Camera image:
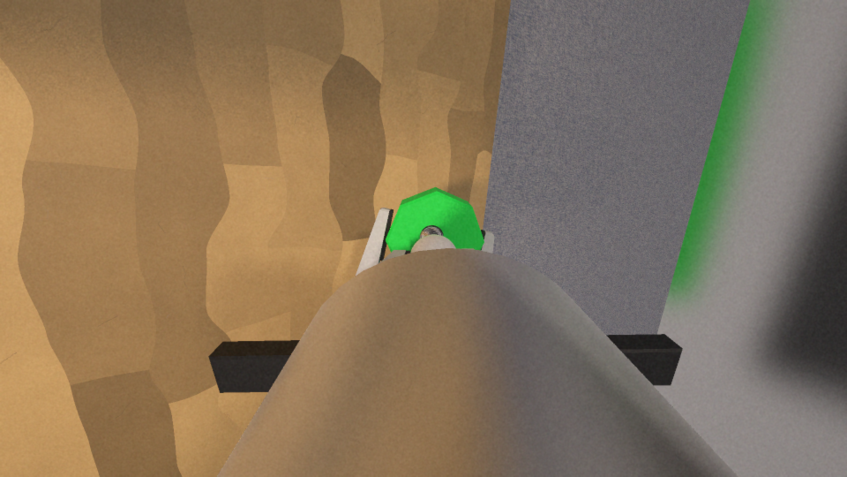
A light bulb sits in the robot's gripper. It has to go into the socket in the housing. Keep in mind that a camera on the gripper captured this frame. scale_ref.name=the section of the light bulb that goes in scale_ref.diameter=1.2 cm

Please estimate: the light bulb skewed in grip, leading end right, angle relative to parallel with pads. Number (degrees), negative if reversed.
-1
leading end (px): (431, 236)
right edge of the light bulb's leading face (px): (442, 235)
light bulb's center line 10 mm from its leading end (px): (432, 244)
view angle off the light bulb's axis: 22°
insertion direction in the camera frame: [0.00, -0.29, 0.96]
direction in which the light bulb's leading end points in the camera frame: [-0.02, -0.38, 0.92]
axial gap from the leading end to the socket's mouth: 0.7 mm
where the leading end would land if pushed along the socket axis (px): (431, 236)
